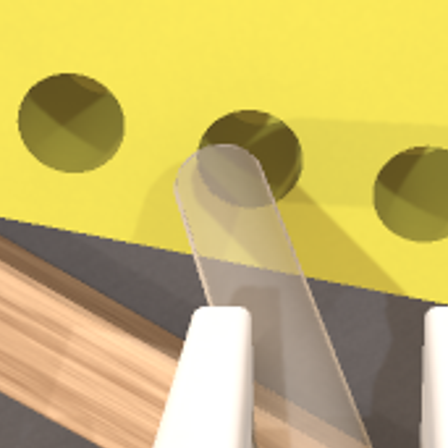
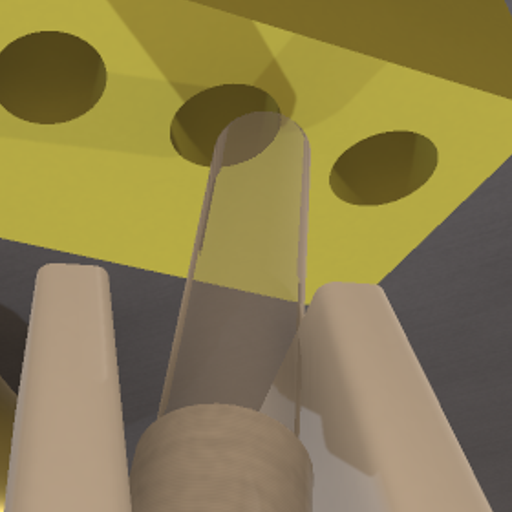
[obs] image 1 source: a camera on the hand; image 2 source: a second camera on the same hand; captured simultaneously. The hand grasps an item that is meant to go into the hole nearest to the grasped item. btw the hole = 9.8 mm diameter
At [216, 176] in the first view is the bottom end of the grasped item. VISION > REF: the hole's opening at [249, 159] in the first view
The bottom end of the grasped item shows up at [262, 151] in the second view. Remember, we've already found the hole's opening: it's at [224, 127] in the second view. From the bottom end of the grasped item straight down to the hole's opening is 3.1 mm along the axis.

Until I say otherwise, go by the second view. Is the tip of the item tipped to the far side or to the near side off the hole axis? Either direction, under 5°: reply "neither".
Far side
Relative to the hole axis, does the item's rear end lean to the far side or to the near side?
Near side
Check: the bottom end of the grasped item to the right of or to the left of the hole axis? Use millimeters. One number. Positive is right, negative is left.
+2.8
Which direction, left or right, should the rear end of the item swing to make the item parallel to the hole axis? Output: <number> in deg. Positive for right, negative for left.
+8
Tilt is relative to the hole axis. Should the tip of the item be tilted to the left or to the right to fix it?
The tip should be tilted to the left.
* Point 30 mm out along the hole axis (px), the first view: [227, 316]
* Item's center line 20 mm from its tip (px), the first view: [269, 327]
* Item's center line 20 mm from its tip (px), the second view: [246, 277]
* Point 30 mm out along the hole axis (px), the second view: [273, 421]
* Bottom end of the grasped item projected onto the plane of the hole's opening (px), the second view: [257, 126]
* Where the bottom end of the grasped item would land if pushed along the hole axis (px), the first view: [219, 163]
